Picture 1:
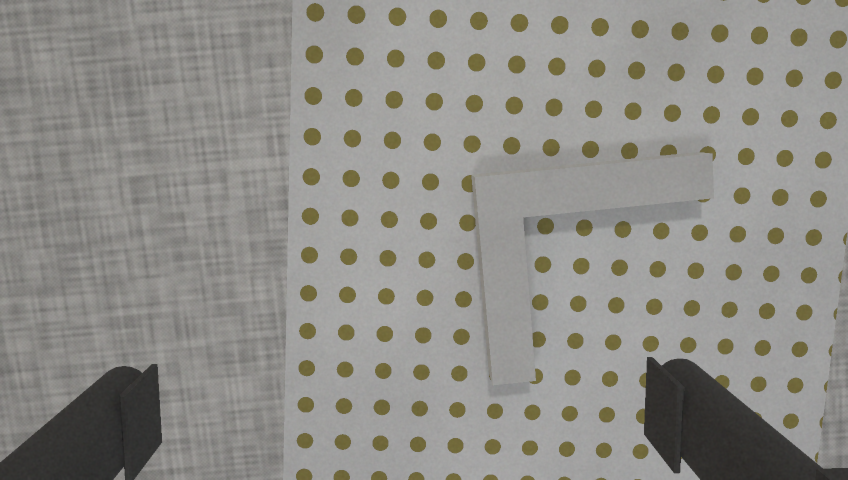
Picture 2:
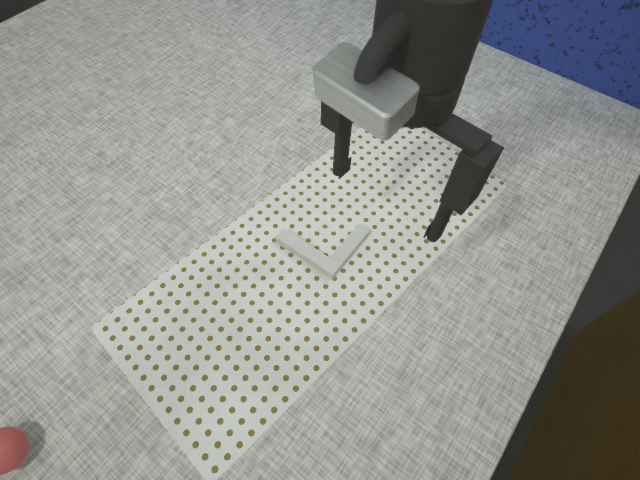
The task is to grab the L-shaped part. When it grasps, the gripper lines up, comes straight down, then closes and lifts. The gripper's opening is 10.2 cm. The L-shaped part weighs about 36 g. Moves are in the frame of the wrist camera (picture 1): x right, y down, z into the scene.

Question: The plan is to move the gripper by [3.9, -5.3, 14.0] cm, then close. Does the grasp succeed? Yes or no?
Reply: No

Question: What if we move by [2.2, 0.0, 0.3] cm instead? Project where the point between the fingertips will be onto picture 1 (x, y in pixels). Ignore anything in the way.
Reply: [509, 396]

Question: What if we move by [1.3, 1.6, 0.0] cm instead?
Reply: [465, 473]

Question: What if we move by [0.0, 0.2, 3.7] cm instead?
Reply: [408, 377]

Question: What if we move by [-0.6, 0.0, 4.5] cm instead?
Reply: [386, 364]
